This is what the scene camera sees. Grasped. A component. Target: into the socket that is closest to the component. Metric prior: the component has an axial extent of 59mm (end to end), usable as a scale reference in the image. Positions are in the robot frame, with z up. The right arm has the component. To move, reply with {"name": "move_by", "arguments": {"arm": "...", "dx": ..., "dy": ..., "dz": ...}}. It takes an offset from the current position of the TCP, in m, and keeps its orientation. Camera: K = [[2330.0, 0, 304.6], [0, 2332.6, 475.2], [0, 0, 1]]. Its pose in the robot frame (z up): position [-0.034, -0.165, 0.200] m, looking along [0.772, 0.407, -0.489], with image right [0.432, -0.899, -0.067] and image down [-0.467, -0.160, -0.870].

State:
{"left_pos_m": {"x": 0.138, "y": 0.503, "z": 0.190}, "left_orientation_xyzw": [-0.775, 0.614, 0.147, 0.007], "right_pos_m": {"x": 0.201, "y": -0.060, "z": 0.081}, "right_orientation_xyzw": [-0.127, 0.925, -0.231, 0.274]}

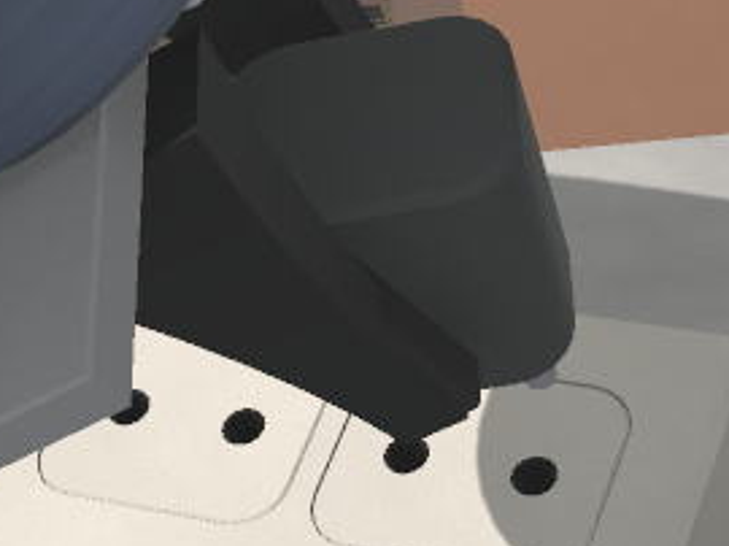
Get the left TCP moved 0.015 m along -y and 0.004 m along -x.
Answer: {"name": "move_by", "arguments": {"arm": "left", "dx": -0.004, "dy": -0.015, "dz": 0.000}}
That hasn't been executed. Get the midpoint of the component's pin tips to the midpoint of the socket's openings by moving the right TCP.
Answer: {"name": "move_by", "arguments": {"arm": "right", "dx": 0.009, "dy": 0.004, "dz": -0.017}}
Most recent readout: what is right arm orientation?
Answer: [-0.127, 0.925, -0.231, 0.274]
